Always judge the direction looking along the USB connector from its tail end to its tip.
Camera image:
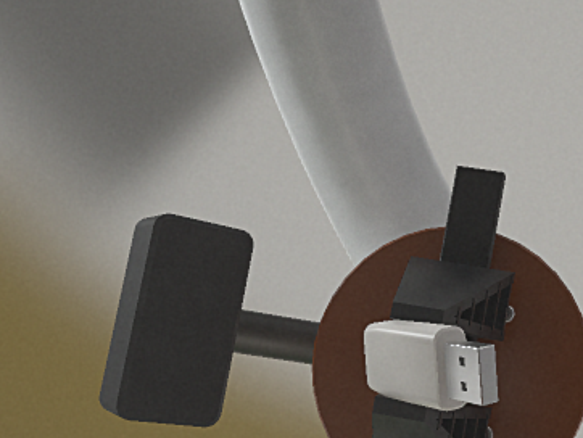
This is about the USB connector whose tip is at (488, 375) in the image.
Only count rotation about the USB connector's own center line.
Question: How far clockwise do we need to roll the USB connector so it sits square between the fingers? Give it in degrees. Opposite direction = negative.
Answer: -18
